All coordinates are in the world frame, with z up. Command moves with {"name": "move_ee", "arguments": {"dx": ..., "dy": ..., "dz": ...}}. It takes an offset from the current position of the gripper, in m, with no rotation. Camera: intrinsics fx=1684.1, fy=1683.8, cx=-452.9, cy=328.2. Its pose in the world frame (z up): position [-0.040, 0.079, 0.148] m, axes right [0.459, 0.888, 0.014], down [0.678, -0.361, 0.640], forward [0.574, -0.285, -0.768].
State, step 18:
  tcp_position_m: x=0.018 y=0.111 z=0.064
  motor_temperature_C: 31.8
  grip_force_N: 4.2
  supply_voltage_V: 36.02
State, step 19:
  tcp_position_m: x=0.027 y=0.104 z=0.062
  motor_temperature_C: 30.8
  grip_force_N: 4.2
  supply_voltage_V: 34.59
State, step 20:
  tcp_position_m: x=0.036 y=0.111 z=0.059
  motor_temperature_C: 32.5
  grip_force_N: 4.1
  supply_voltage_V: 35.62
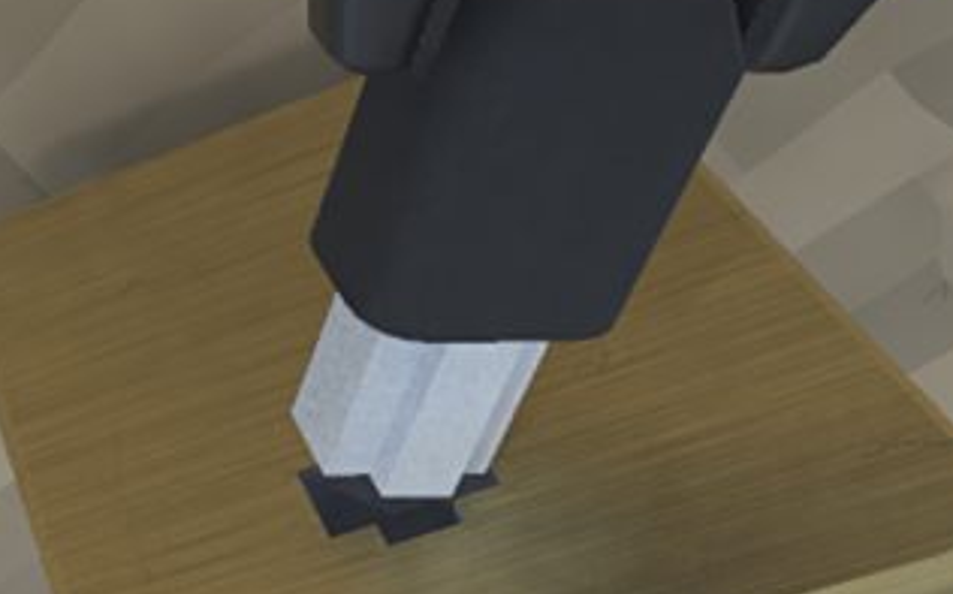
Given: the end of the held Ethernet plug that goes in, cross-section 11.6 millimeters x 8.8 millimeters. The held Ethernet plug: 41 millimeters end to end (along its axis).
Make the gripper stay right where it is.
{"name": "move_ee", "arguments": {"dx": 0.000, "dy": 0.000, "dz": 0.000}}
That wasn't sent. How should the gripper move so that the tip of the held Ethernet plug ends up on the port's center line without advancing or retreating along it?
{"name": "move_ee", "arguments": {"dx": 0.000, "dy": 0.000, "dz": 0.001}}
